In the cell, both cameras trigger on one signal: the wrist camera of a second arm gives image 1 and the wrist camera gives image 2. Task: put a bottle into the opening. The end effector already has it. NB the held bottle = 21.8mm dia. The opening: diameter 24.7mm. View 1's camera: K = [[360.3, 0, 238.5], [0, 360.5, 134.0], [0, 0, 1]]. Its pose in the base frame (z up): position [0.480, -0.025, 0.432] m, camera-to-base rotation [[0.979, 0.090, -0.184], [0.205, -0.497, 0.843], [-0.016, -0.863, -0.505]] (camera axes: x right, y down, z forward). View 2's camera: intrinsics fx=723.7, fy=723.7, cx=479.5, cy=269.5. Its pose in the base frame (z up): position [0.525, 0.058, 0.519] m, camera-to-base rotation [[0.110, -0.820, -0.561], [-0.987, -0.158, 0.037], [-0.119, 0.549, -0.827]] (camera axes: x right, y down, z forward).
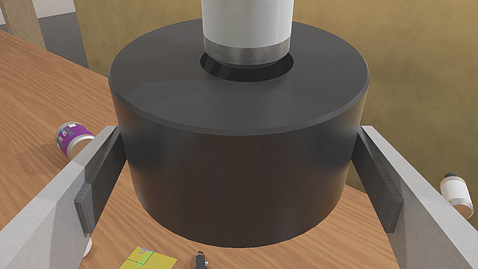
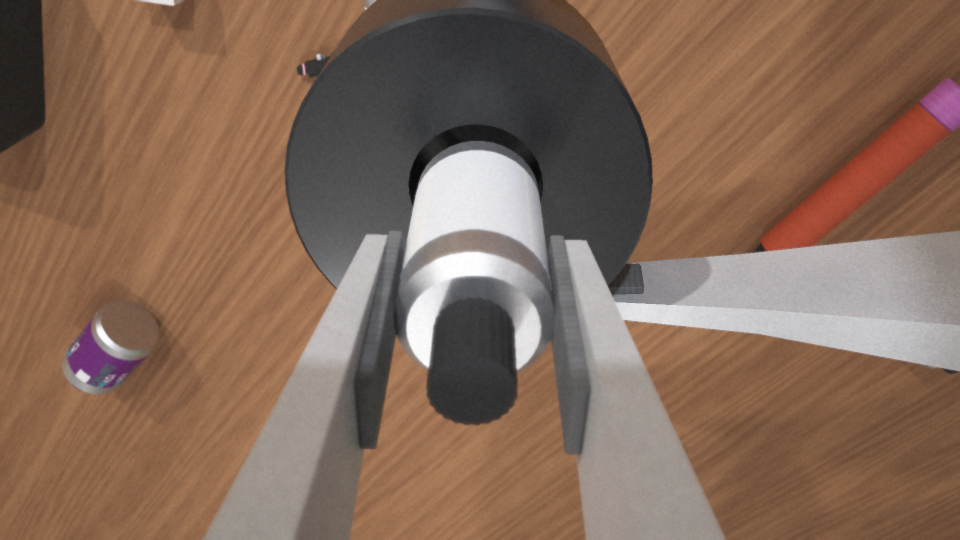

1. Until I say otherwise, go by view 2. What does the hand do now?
It's lined up and straight, so guide it straight in.
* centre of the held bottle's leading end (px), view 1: [246, 53]
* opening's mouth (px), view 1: [246, 59]
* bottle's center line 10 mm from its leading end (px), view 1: [247, 15]
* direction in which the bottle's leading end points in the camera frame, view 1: [0.00, 0.80, 0.60]
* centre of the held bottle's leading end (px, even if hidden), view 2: [477, 193]
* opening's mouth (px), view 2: [475, 188]
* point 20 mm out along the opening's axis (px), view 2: [474, 242]
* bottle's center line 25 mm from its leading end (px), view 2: [475, 265]
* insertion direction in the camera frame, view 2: [0.01, -0.53, 0.85]
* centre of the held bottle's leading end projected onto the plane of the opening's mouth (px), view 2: [478, 188]
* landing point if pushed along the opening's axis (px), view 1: [246, 60]
